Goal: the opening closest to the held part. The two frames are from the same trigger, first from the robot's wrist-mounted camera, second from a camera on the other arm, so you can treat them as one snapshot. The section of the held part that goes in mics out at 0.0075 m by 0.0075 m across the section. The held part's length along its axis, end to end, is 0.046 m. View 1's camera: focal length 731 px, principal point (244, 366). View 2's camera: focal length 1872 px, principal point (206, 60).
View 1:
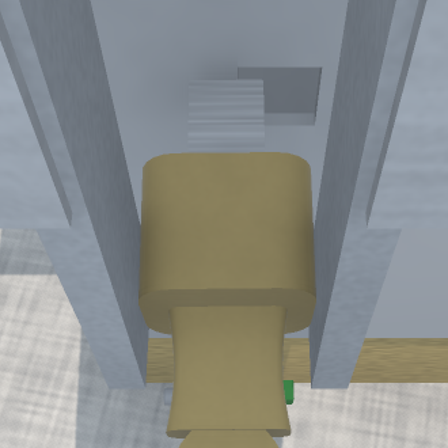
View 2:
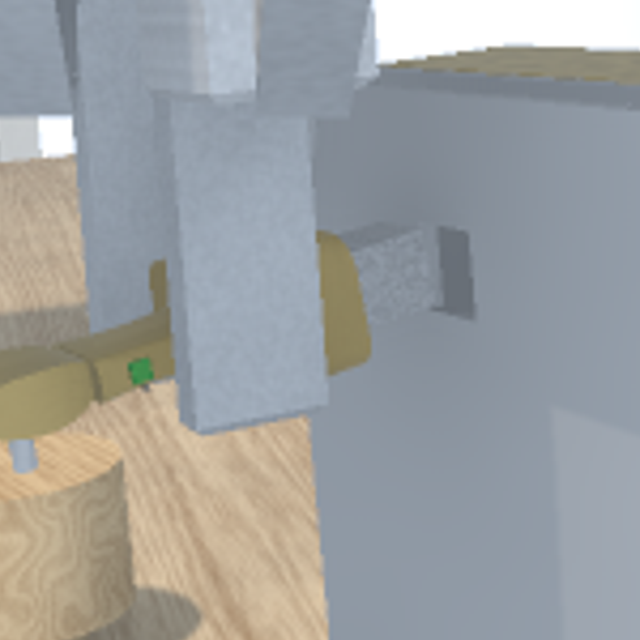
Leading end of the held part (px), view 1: (226, 101)
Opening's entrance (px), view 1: (278, 97)
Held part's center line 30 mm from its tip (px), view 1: (228, 375)
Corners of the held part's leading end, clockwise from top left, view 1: (188, 78), (263, 78), (261, 122), (193, 123)
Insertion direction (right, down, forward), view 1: [0.00, -0.92, 0.39]
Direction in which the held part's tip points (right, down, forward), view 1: [-0.01, -0.96, 0.28]
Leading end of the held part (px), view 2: (409, 261)
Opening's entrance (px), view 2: (447, 271)
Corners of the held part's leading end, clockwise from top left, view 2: (382, 220), (423, 228), (437, 304), (396, 293)
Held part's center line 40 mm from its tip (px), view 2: (31, 388)
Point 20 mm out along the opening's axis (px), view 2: (259, 308)
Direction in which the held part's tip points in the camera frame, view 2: [0.88, -0.24, 0.41]
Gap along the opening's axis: 0.9 mm
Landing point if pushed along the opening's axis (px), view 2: (417, 260)
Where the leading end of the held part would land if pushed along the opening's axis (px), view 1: (226, 95)
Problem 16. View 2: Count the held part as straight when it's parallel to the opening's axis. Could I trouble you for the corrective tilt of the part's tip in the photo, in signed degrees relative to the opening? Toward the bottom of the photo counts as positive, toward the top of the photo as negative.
+7°
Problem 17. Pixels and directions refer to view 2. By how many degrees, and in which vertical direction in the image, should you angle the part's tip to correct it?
7° down
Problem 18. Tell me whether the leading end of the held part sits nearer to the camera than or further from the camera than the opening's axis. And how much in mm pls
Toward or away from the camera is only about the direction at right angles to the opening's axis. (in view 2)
Further, 5.2 mm
